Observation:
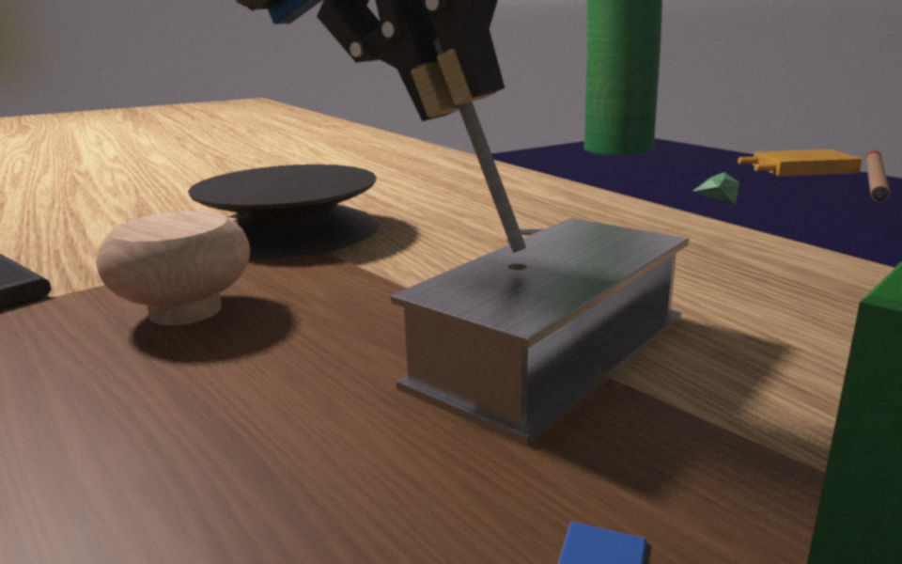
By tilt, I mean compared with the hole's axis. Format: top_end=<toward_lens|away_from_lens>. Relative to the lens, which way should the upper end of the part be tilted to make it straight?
top_end=toward_lens
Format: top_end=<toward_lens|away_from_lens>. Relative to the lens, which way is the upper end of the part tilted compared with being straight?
top_end=away_from_lens
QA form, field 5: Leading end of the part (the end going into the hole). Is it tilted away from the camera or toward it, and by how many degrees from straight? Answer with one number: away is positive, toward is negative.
-10°
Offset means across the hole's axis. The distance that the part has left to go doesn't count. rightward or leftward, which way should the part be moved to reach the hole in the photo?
leftward
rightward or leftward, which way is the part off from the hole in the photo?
rightward
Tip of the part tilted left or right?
Right
